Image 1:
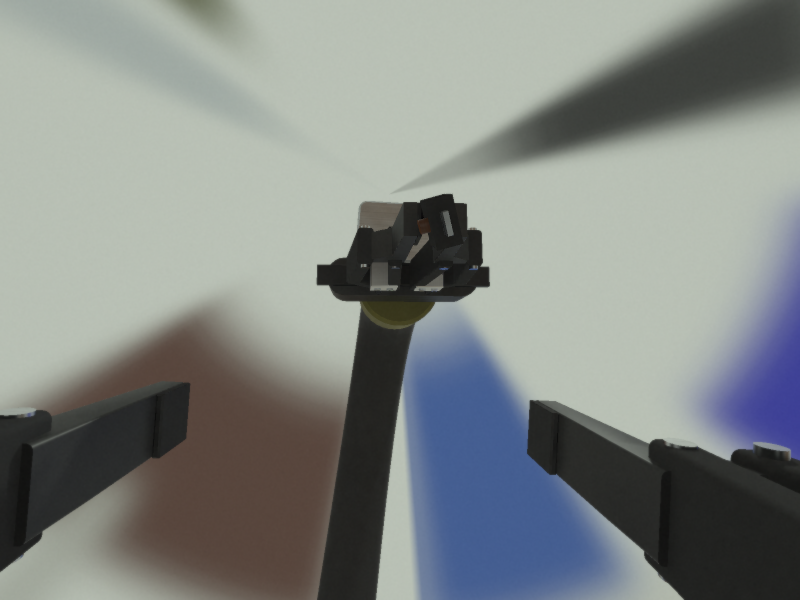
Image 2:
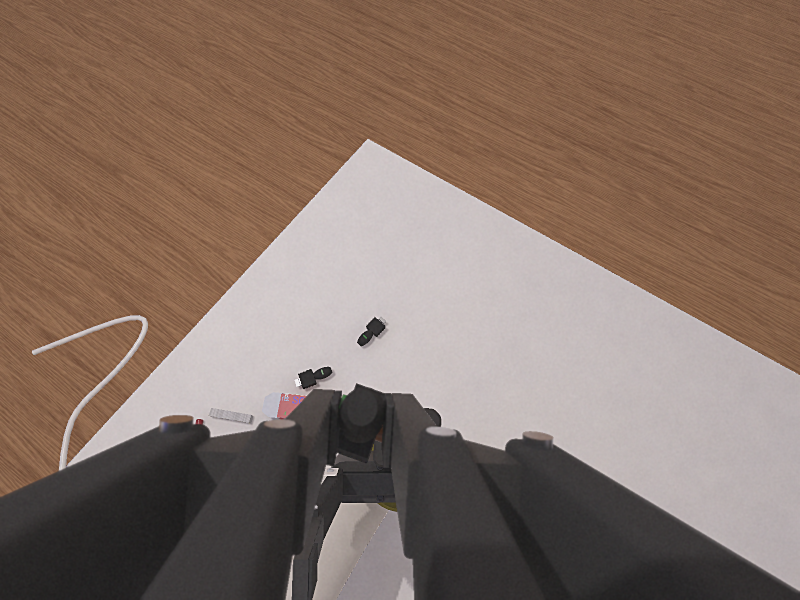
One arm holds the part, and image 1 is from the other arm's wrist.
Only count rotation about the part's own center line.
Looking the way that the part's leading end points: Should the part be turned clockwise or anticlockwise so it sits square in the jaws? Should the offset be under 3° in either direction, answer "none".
anticlockwise
